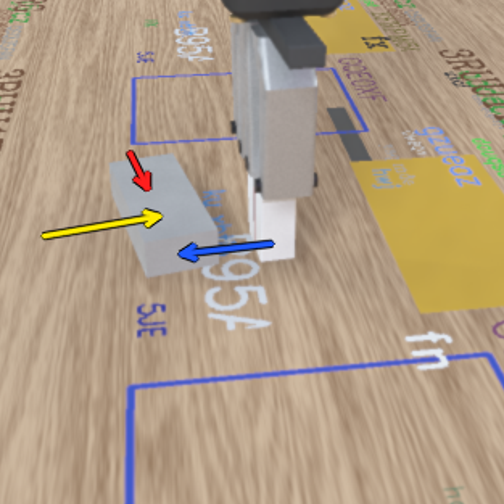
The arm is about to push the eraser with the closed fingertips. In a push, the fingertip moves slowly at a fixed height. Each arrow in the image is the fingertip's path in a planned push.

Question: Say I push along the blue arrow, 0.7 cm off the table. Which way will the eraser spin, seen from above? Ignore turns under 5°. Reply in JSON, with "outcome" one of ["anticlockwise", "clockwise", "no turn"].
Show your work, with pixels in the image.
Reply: The push goes from (271, 243) to (181, 253).
In the image, it goes mostly left.
The center of mass is at (160, 210).
The push's line passes below the center of mass.
Pushing left, below the center of mass, turns it clockwise.
Answer: {"outcome": "clockwise"}
